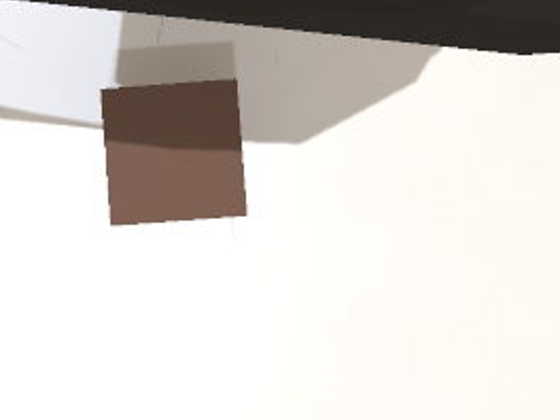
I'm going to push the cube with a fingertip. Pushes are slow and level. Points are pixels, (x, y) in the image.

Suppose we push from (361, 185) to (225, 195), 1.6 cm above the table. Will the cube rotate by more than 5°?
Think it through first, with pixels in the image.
In the image, it goes mostly left.
The center of mass is at (172, 147).
The push's line passes below the center of mass.
Pushing left, below the center of mass, turns it clockwise.
Answer: Yes.
